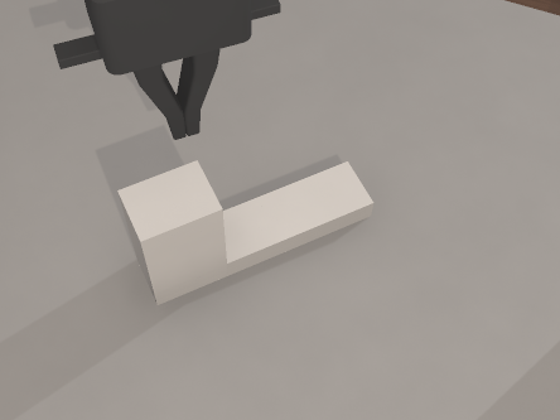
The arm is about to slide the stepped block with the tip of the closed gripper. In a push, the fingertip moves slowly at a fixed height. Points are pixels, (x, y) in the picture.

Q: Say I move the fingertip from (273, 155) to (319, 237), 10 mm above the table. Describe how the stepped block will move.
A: It slides, and turns clockwise by about 30° (seen from above).
